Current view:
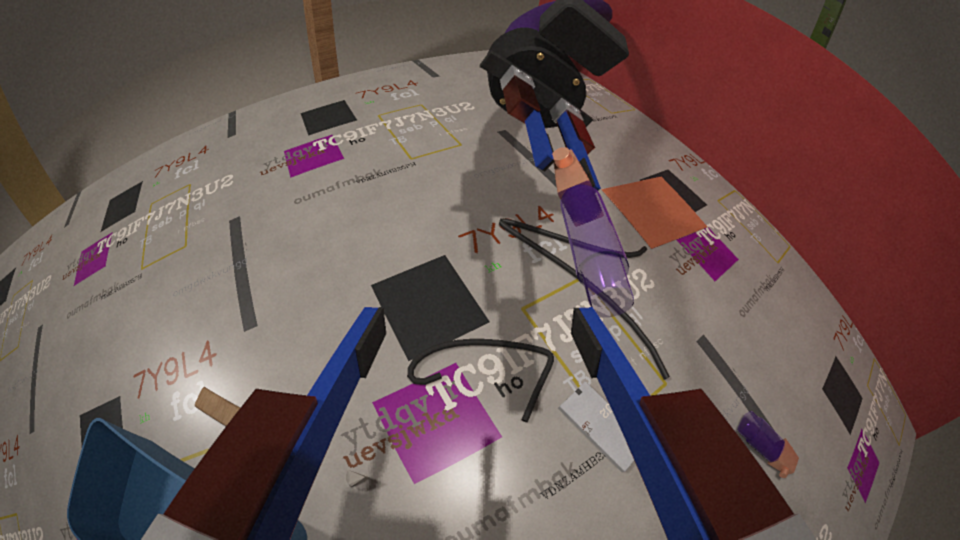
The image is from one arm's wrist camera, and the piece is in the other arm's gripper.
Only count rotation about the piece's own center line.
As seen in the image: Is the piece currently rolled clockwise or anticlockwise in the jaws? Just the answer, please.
clockwise

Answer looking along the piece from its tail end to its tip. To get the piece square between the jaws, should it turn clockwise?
yes

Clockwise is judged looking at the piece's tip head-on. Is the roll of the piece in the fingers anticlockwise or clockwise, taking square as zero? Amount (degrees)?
clockwise, 27°

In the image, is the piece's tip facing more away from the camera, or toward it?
toward
